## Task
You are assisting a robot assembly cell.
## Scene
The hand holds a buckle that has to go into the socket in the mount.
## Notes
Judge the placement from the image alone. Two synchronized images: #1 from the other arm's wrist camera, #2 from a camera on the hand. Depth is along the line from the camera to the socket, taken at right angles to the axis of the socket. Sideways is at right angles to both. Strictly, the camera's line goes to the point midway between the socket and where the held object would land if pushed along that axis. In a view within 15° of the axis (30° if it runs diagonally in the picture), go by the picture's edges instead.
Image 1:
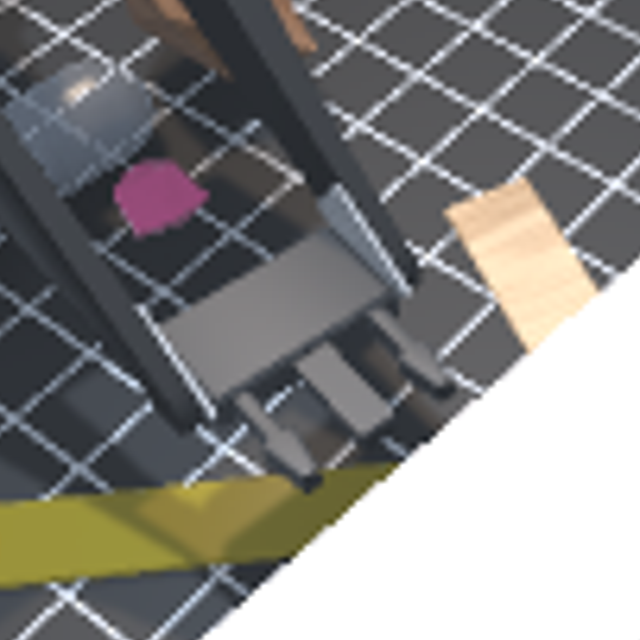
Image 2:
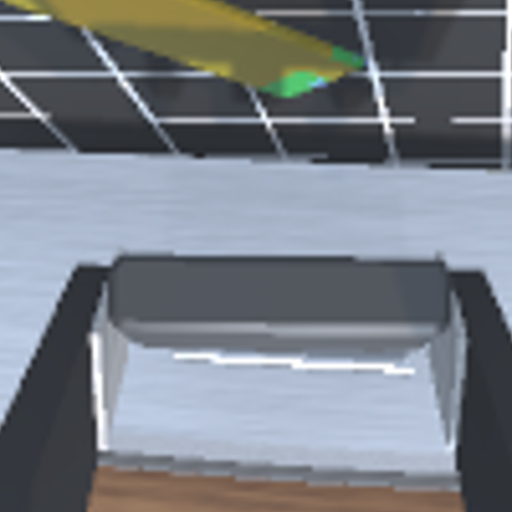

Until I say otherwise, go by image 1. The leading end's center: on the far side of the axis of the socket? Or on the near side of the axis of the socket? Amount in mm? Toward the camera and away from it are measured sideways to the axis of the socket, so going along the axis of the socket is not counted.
Near side, 2.0 mm
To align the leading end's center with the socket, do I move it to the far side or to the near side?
Far side
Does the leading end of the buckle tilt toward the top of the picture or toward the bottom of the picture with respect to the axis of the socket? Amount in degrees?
Down, 6°
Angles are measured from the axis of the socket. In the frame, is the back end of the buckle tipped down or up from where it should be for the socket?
up
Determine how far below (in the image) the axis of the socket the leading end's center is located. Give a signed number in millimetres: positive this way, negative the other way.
+0.8
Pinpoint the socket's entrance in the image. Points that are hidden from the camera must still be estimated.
(434, 472)
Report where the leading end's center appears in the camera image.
(381, 435)
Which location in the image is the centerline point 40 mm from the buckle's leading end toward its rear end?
(244, 289)
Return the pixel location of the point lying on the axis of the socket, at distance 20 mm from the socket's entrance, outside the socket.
(355, 407)
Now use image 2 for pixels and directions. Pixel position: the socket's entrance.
(293, 336)
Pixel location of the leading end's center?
(277, 333)
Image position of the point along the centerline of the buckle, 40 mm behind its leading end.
(280, 294)
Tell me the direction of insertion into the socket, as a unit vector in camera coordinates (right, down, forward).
[0.10, 0.33, 0.94]
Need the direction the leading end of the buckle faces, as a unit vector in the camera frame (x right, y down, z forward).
[0.01, 0.26, 0.97]
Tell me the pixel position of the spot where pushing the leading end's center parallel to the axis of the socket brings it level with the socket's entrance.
(283, 346)
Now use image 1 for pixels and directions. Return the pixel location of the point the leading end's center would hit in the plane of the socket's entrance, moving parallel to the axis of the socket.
(426, 473)
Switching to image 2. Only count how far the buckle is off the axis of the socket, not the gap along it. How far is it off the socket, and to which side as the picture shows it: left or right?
1.5 mm to the left
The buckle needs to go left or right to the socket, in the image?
Right
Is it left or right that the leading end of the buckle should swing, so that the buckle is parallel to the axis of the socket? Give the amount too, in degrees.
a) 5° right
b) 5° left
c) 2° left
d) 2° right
a
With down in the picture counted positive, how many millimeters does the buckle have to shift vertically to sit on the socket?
-1.6 mm
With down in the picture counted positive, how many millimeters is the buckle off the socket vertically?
1.6 mm
